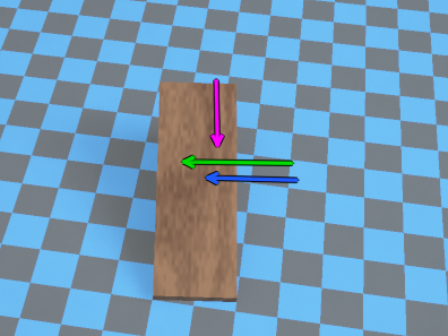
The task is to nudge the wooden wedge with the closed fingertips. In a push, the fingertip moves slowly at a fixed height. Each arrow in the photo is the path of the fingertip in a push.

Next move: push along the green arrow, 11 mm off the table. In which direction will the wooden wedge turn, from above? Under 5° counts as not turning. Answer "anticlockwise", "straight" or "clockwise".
anticlockwise
